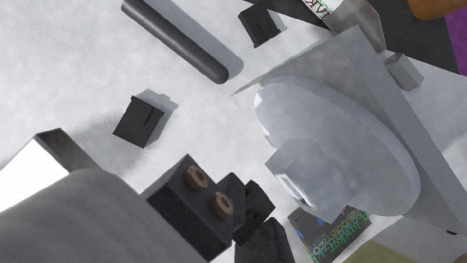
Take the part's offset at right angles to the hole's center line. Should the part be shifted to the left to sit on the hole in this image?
No
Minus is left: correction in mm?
9 mm
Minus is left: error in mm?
-9 mm
